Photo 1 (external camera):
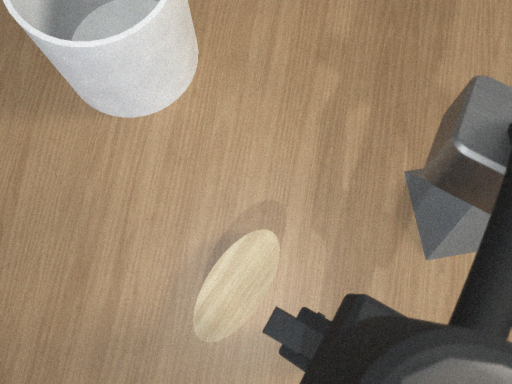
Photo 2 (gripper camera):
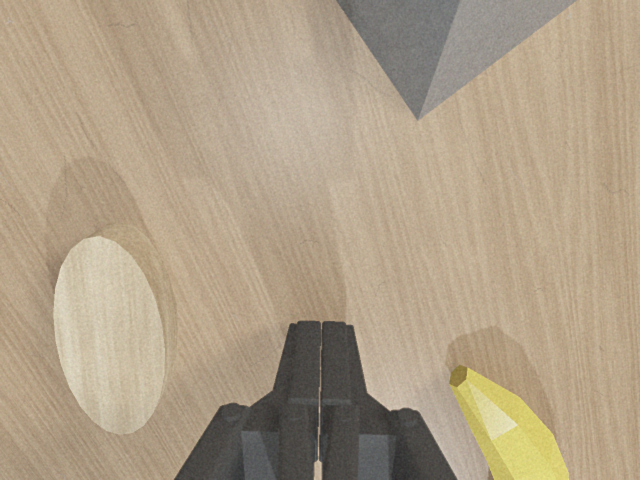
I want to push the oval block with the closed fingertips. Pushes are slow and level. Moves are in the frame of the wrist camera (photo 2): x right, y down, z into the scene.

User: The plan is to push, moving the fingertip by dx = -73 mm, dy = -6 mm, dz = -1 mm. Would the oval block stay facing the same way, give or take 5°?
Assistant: Yes.

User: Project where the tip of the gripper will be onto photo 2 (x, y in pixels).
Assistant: [106, 332]

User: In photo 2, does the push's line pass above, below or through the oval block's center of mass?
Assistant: Through it

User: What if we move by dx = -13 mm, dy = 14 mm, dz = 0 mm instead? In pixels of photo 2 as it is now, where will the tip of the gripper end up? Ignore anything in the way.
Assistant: [283, 387]

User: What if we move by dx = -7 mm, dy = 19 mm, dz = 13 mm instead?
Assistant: [302, 388]
